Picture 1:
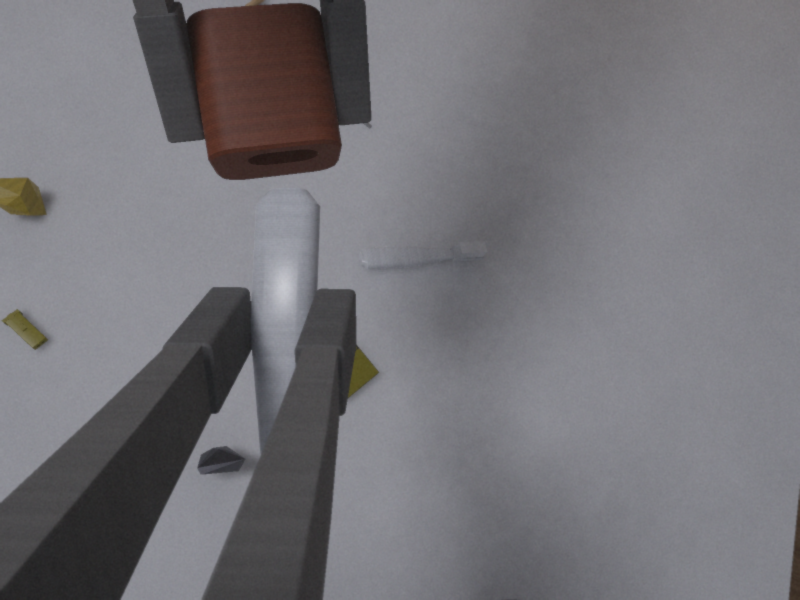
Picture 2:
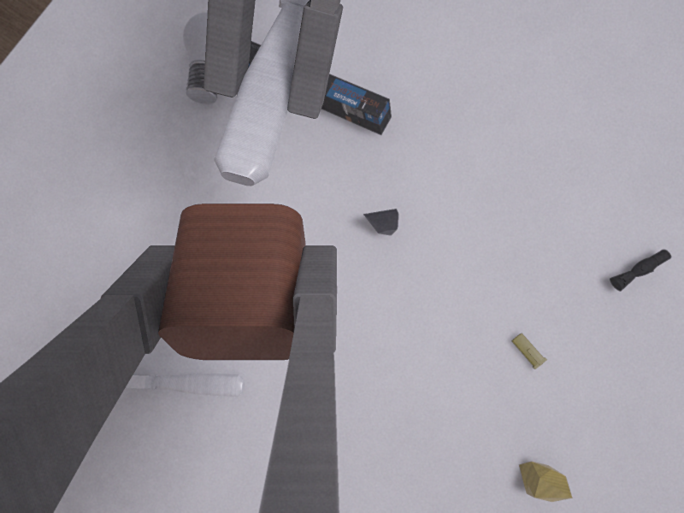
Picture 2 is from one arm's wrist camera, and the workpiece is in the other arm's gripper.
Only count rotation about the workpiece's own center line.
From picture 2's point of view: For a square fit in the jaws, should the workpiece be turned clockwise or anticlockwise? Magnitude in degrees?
3° anticlockwise
